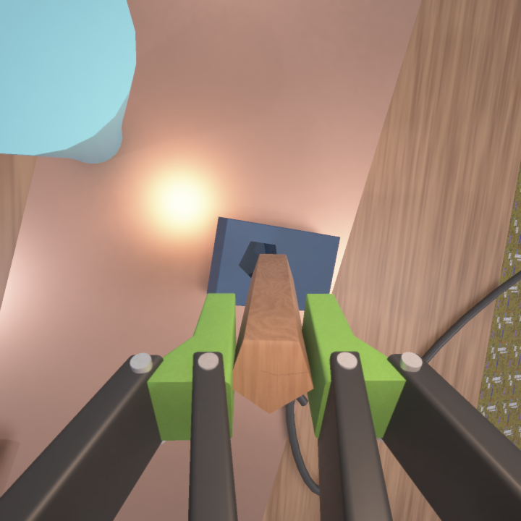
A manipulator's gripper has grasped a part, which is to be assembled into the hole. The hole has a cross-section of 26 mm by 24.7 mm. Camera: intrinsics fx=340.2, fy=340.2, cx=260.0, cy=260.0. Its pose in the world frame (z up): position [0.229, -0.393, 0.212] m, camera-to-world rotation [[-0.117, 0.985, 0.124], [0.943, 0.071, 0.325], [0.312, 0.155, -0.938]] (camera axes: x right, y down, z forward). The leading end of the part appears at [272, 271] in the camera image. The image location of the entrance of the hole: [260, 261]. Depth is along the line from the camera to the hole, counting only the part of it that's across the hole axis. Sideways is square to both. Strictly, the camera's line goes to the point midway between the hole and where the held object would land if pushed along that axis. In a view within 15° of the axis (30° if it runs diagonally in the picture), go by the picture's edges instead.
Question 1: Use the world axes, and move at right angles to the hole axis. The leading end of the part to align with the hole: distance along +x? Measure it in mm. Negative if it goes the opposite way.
-1.7
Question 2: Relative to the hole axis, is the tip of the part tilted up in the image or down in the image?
Up
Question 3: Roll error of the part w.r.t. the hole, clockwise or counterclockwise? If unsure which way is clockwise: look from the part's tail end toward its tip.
Counterclockwise
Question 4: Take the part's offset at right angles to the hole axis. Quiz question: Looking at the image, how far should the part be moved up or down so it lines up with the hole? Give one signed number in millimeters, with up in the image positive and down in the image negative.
+2.0 mm
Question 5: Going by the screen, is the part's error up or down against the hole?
The error is down on the screen.
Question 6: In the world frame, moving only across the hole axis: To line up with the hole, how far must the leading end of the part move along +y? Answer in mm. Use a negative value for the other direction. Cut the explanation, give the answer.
+1.2
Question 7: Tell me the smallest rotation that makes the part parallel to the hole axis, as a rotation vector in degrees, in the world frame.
[-20, -7, 0]
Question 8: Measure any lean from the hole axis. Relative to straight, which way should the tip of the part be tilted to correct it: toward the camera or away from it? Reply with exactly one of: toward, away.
toward
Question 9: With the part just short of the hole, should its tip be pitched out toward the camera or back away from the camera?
Out toward the camera
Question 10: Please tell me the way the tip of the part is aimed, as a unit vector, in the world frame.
[-0.12, 0.34, -0.93]
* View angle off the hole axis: 20 deg
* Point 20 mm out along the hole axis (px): [271, 266]
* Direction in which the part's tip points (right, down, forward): [0.04, -0.24, 0.97]
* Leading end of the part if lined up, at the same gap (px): [274, 268]
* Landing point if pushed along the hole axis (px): [258, 263]
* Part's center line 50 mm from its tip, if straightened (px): [316, 294]
